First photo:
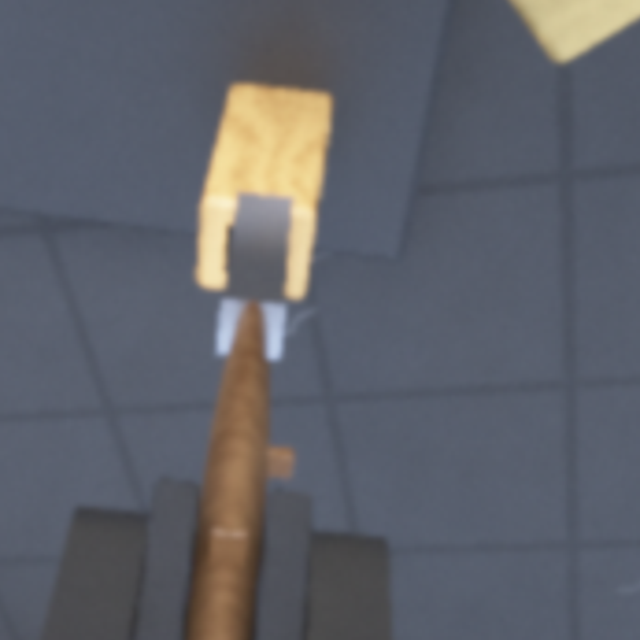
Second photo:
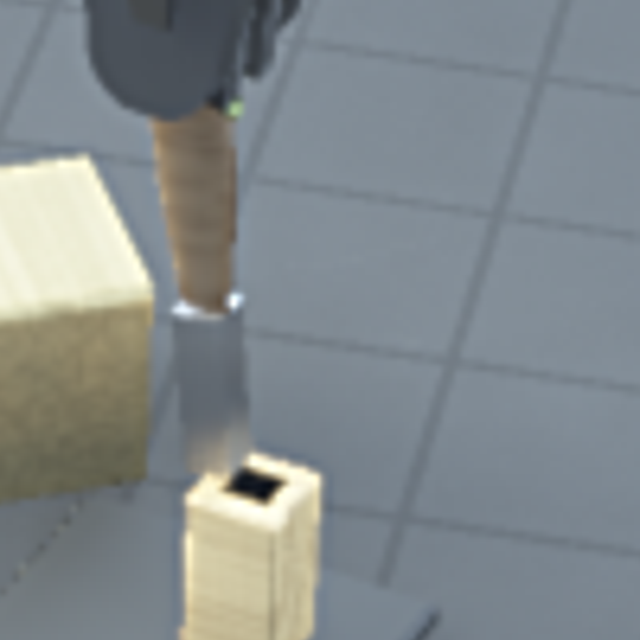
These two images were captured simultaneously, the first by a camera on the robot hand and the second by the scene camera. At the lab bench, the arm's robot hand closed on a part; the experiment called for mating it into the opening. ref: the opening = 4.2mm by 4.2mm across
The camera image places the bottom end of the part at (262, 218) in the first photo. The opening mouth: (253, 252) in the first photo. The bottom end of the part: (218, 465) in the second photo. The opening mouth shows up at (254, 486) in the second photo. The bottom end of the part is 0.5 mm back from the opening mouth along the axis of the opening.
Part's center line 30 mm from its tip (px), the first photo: (234, 492)
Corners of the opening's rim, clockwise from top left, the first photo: (226, 223), (286, 231), (280, 279), (222, 272)
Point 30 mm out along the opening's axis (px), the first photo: (188, 572)
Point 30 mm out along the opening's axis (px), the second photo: (268, 166)
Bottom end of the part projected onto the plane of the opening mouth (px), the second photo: (218, 470)
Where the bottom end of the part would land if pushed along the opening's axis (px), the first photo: (263, 214)

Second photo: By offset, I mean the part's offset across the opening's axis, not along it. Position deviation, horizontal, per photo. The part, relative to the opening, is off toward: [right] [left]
Left

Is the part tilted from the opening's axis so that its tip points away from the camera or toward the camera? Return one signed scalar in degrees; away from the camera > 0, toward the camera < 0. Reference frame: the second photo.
-6

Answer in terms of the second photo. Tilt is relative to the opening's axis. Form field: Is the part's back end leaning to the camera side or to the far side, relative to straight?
The back end leans 6° to the far side.

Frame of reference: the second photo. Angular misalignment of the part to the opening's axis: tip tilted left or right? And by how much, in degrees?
Right, 6 deg
